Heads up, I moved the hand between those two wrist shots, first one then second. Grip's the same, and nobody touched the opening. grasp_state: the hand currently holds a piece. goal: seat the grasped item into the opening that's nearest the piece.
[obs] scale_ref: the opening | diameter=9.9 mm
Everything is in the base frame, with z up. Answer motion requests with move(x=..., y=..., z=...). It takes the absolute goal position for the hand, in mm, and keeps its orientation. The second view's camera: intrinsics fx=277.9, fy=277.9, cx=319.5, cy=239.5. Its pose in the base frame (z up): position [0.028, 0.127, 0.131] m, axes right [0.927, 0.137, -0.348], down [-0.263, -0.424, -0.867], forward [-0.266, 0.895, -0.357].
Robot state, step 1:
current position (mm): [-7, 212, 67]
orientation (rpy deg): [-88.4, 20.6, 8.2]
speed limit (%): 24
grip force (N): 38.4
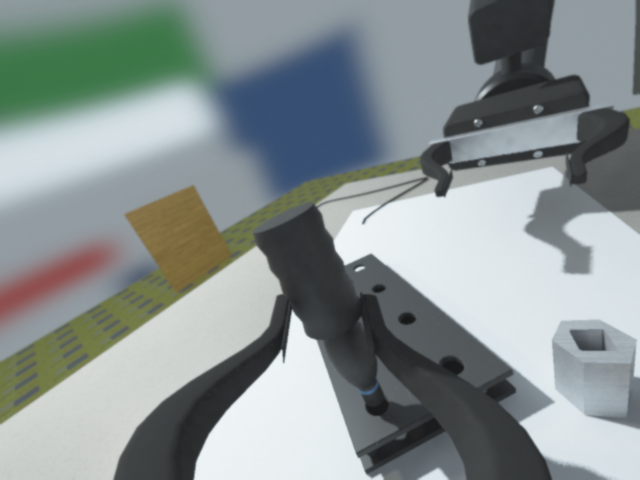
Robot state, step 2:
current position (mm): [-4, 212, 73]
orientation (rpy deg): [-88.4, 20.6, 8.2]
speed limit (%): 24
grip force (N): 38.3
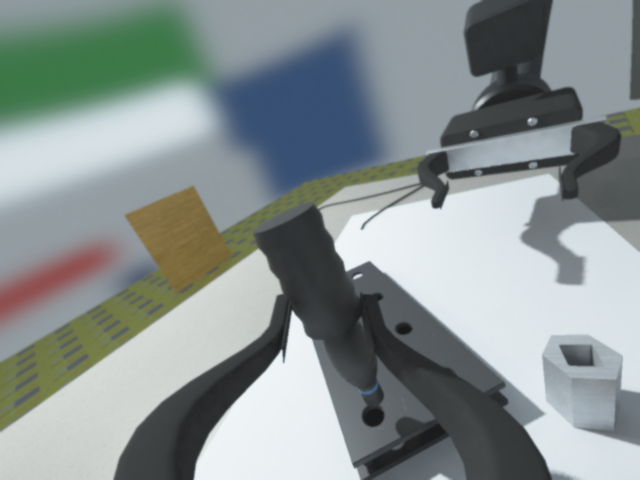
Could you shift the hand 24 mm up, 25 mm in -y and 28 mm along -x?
move(x=-32, y=187, z=97)

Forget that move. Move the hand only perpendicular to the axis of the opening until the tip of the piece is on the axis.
move(x=-8, y=213, z=73)
